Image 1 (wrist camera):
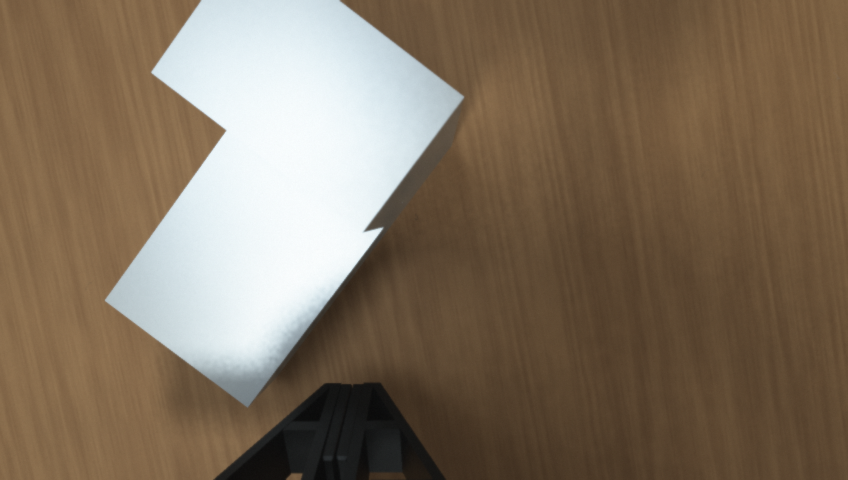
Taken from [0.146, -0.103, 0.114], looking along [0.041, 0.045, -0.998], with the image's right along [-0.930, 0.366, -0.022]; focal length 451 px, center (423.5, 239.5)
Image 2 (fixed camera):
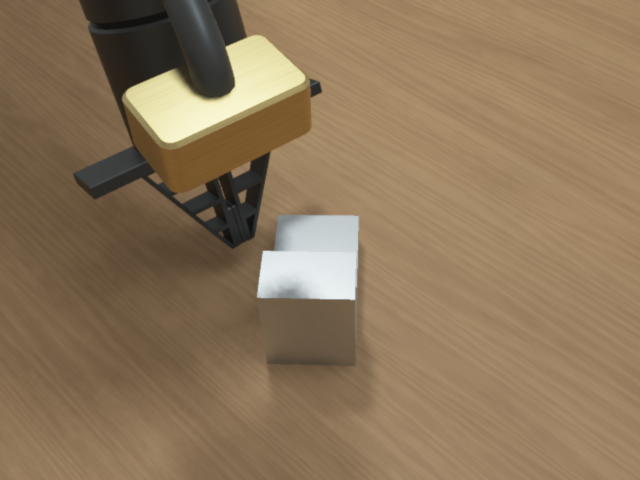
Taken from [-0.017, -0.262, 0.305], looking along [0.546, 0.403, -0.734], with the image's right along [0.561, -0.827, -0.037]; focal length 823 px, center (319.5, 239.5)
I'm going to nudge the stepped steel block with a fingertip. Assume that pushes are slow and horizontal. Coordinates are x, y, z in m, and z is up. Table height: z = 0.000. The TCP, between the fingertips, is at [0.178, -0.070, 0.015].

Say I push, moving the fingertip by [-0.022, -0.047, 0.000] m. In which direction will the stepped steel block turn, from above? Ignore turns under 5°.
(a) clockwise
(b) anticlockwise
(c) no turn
b

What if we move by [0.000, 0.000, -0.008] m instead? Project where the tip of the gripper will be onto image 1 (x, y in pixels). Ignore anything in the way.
[360, 389]

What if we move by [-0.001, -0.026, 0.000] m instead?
[316, 292]
